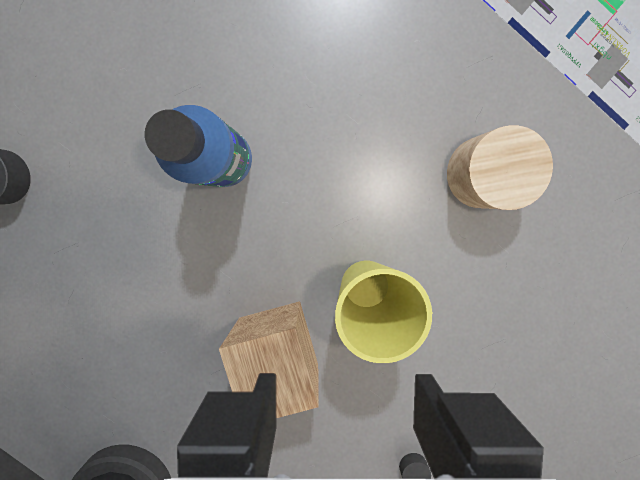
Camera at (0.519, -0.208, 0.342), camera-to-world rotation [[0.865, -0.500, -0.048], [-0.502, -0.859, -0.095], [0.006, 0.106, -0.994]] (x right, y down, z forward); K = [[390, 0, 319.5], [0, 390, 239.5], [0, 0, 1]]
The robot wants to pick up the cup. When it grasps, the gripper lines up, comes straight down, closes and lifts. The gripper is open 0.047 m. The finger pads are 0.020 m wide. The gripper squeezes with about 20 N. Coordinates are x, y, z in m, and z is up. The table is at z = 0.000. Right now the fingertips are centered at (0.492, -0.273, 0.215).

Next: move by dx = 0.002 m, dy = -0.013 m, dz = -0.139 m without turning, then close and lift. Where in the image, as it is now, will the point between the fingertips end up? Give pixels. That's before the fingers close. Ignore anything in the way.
(343, 311)

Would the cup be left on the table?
No
